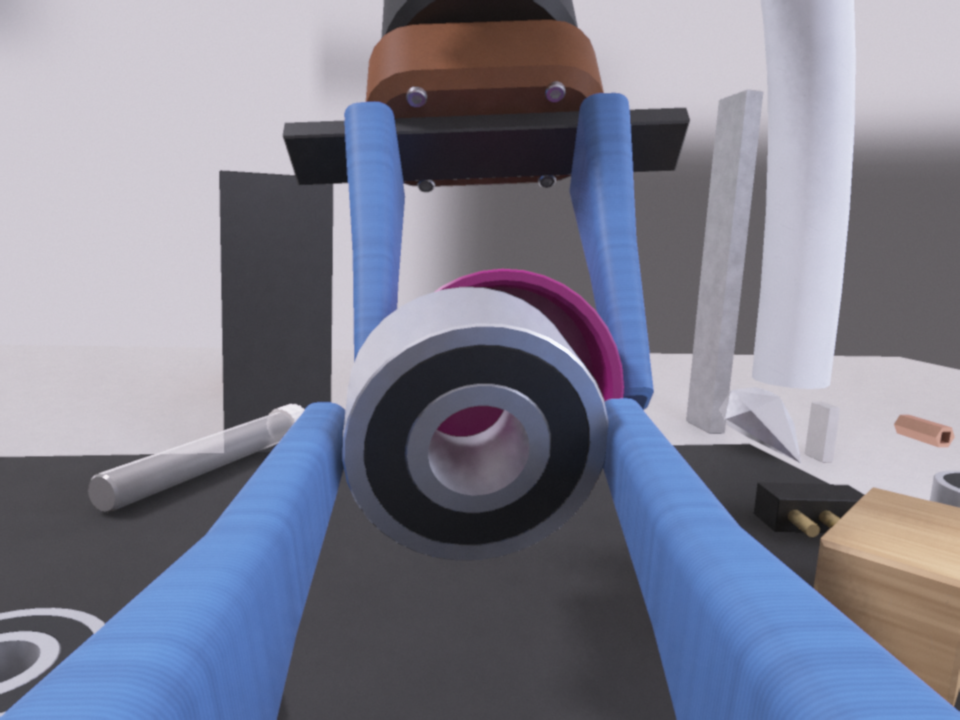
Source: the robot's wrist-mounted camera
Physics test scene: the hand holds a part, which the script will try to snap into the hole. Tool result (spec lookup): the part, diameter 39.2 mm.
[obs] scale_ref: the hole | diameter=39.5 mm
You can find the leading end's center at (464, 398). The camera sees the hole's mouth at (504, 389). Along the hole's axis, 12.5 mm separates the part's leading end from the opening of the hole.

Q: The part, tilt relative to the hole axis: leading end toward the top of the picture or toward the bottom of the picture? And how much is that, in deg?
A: Up, 17 deg
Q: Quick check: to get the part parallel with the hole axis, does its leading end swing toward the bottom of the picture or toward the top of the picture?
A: Down
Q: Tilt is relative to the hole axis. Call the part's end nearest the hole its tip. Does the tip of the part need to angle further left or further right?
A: Further right
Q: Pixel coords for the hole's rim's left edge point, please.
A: (400, 389)
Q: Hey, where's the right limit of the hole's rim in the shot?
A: (608, 389)
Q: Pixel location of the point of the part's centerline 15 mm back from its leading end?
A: (476, 440)
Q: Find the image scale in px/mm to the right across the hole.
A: 5.3
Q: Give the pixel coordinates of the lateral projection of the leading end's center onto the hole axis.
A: (506, 398)
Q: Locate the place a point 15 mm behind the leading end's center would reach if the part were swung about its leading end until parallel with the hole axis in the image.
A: (461, 412)
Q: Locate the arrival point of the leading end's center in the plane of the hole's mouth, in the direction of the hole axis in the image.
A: (466, 389)
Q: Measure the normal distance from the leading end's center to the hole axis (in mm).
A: 7.2 mm
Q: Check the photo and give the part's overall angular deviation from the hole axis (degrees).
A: 19 deg
